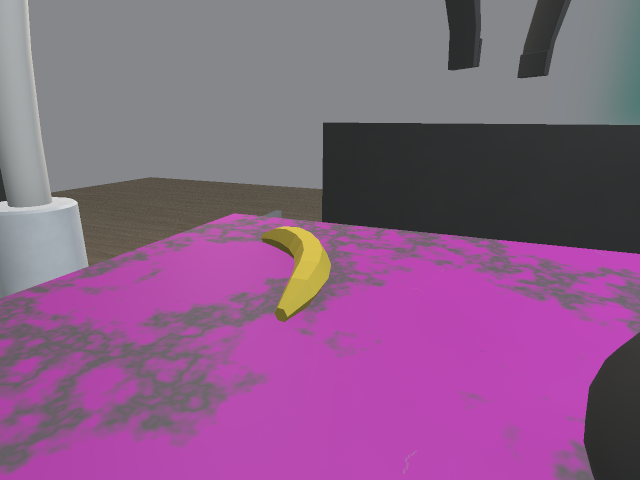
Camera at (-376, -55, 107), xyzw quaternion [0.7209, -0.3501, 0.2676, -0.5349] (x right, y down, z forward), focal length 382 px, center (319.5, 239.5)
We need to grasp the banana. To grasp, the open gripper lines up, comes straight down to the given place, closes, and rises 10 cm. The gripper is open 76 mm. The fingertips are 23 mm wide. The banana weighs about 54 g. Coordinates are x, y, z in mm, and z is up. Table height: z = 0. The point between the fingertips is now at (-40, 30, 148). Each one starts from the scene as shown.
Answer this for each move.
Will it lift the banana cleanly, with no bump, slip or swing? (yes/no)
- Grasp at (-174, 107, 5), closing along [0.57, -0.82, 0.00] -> yes
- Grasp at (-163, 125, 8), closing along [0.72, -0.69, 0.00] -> yes
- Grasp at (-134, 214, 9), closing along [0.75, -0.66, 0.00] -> no
